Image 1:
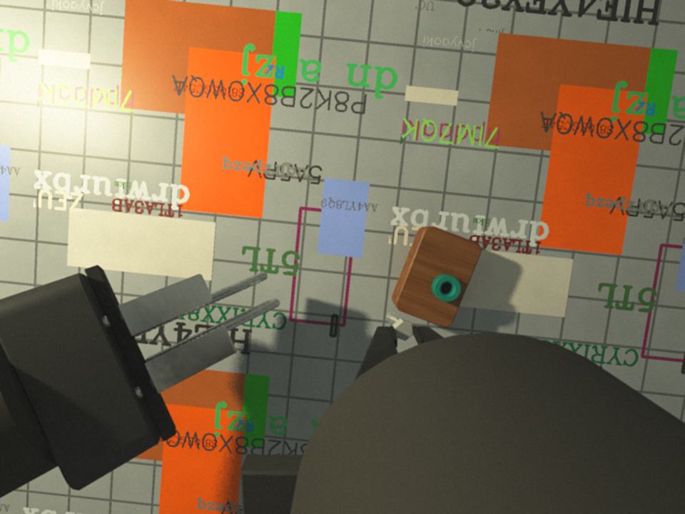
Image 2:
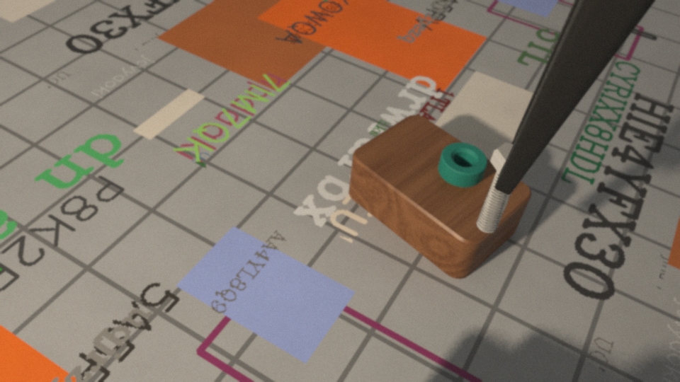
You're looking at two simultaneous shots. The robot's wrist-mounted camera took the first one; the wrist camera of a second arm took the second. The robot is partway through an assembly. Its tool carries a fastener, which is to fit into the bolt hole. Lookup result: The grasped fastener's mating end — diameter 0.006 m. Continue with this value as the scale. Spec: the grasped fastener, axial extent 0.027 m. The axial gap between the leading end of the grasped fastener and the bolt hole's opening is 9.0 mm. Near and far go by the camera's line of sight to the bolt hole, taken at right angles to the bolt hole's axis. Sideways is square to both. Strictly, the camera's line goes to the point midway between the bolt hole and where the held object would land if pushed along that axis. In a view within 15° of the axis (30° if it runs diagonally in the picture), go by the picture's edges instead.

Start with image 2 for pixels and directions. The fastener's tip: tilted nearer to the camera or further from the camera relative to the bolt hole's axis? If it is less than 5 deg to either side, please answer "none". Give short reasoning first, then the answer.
If it were straight, the fastener would be seen about 43° from end-on
It's seen about 50° from end-on
Its rear end leans 50 - 43 = 7° further from the camera, so its tip points nearer to the camera
Final answer: nearer
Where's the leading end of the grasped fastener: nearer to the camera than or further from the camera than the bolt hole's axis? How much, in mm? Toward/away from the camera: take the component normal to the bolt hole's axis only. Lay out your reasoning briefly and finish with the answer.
Image 2: tip at (486, 226), bolt hole at (464, 157)
Image 1: tip at (391, 317), bolt hole at (447, 288)
Let g be the gap along the axis, d the offset away from image 2's camera, and s the offset to the right in image 2
s ≈ 13.1 mm
In image 2 it looks -17.3 mm out along the axis: 0.74 g + 0.67 d - 0.03 s = -17.3
In image 1 it looks 30.1 mm across the axis (down is positive): -0.54 d + 0.84 s = 30.1
Solving: g = 9.2 mm, d = -35.4 mm
Final answer: 35.4 mm nearer
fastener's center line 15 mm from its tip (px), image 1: (398, 324)
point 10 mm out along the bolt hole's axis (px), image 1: (452, 291)
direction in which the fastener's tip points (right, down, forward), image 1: [-0.11, -0.08, 0.99]
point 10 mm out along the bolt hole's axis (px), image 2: (471, 135)
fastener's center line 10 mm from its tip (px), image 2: (496, 200)
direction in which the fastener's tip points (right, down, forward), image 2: [-0.13, 0.75, 0.65]
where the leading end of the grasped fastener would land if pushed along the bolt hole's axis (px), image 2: (478, 245)
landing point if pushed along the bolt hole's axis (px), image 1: (389, 313)
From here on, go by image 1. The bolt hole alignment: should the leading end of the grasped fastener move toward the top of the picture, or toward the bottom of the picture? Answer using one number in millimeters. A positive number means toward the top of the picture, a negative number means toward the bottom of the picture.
15.0
